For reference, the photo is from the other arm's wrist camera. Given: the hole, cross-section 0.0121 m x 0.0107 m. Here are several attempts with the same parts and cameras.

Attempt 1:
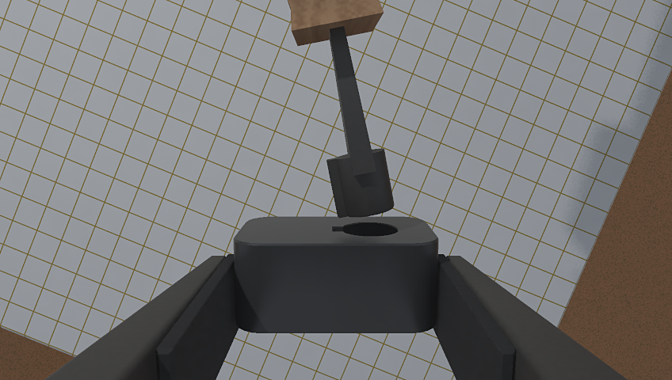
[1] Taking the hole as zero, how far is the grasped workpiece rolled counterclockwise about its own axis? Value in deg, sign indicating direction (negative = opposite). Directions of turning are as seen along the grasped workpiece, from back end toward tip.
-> +1
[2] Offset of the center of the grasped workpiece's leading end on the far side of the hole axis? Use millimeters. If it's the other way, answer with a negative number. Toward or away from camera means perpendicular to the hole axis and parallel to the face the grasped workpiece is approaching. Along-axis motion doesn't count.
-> +0.1
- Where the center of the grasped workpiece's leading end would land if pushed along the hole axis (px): [369, 228]
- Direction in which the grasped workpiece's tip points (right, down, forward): [0.19, 0.97, 0.15]
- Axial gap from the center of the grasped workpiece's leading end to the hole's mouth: 3.5 mm

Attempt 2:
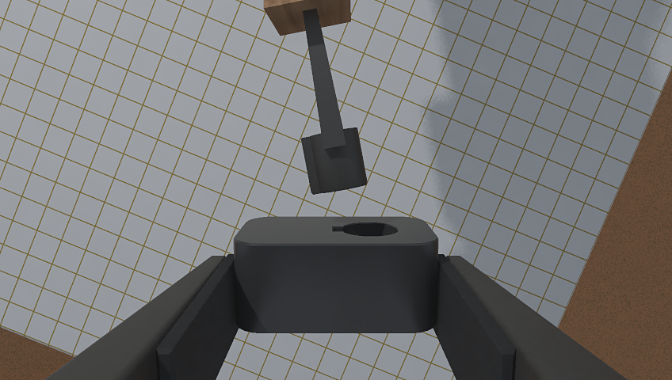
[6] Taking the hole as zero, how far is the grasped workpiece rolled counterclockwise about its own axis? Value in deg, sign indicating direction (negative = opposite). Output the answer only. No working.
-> -2
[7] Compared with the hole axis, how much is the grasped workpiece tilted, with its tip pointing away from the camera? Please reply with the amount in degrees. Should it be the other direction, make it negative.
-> -6
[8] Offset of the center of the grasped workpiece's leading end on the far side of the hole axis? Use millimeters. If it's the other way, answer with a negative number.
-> +2.3
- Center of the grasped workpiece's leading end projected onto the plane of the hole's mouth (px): [343, 225]
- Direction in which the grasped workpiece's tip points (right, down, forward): [0.18, 0.98, 0.05]
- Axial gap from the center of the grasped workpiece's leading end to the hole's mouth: 7.2 mm

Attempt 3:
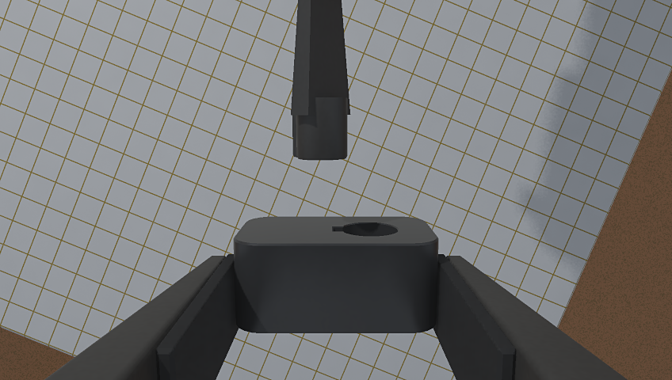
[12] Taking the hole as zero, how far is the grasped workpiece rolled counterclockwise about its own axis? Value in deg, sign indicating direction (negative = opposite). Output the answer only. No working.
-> -38
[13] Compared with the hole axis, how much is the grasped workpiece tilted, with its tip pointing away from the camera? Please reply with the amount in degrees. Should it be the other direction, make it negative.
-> -1
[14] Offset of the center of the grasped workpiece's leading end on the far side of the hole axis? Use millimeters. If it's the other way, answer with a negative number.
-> +0.1
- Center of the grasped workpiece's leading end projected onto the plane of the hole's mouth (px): [322, 228]
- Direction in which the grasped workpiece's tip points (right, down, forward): [0.01, 0.99, 0.15]
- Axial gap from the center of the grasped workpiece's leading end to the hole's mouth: 13.3 mm

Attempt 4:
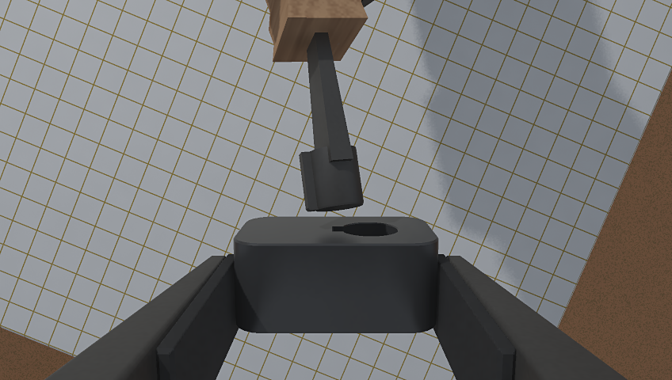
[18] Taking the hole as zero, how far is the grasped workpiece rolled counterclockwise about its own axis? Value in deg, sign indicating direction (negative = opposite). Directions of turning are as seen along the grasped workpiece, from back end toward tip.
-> +16
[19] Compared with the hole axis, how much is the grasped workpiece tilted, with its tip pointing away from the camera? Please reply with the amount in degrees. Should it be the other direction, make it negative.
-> -17
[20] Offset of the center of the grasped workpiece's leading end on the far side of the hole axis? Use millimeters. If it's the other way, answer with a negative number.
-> -0.2
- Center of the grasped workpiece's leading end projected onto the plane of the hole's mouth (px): [339, 228]
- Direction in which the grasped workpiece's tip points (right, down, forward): [0.13, 0.98, -0.14]
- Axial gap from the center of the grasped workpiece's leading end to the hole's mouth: 4.0 mm

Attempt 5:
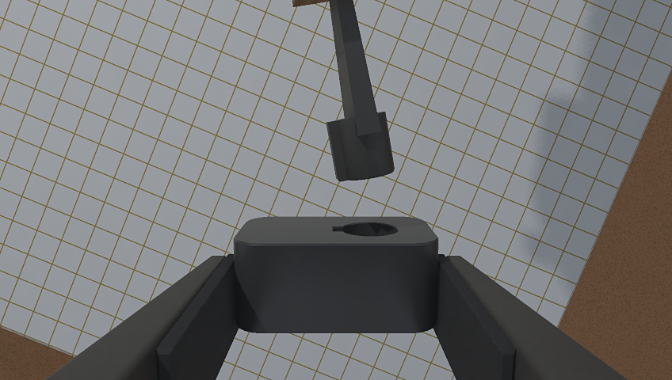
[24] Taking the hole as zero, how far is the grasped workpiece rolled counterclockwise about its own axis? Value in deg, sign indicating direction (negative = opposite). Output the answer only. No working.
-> +8
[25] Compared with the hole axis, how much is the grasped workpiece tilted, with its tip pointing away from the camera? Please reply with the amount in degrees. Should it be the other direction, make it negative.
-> +1
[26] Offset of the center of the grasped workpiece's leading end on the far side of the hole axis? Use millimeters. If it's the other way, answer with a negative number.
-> -0.1
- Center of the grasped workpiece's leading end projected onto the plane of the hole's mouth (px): [369, 229]
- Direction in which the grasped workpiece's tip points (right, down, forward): [0.18, 0.97, 0.17]
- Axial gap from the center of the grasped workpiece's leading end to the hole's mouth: 10.3 mm

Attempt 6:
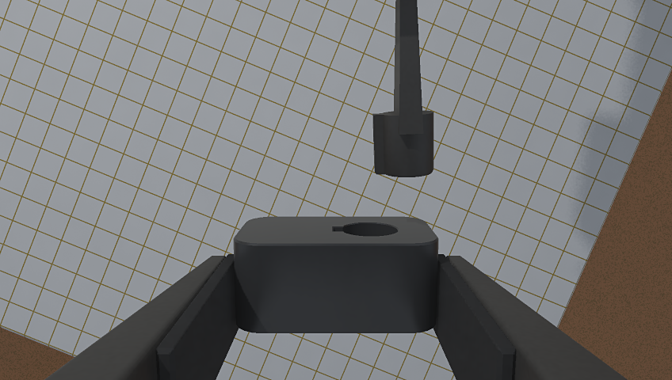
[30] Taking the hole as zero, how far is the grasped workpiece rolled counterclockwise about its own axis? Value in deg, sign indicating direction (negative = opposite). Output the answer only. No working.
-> -2
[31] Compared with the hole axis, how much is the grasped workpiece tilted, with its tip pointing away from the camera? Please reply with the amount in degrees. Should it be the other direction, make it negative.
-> +5
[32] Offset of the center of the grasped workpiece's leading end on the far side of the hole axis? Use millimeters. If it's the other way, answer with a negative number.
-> +1.0
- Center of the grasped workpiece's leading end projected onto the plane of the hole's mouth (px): [406, 228]
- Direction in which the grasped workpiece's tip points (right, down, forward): [0.05, 0.97, 0.25]
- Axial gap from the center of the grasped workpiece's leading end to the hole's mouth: 10.8 mm

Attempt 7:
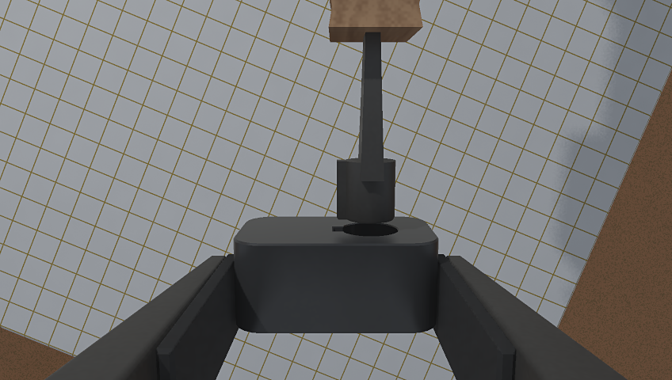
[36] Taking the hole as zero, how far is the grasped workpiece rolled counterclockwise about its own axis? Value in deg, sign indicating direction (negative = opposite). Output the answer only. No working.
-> 0
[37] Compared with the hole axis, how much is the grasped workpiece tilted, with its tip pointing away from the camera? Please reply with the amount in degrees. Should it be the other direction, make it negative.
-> 0
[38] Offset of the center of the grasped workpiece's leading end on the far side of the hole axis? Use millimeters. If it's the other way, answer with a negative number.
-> 0.0
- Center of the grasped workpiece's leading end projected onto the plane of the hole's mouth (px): [369, 228]
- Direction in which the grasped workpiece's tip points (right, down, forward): [0.00, 0.99, 0.16]
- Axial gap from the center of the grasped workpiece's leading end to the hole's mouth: 2.1 mm

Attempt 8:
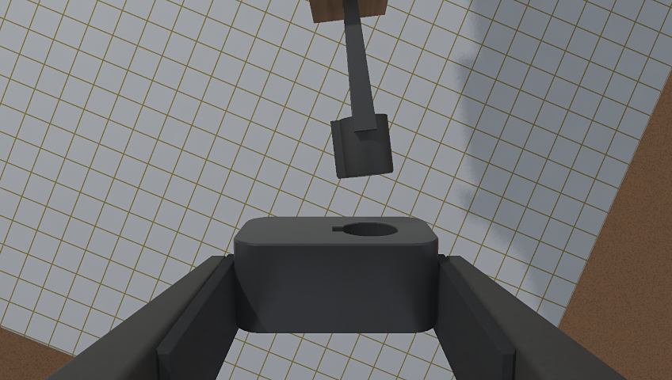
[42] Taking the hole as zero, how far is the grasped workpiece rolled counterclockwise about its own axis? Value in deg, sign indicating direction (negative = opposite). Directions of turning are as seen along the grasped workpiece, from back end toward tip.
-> -1
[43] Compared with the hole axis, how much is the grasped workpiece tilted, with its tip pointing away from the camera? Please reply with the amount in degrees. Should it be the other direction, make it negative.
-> -9
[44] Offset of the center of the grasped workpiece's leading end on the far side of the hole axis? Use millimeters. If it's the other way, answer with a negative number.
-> +2.3
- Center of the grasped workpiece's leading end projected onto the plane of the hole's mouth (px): [368, 226]
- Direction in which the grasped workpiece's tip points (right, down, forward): [0.11, 0.99, 0.00]
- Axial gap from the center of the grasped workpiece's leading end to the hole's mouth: 9.9 mm
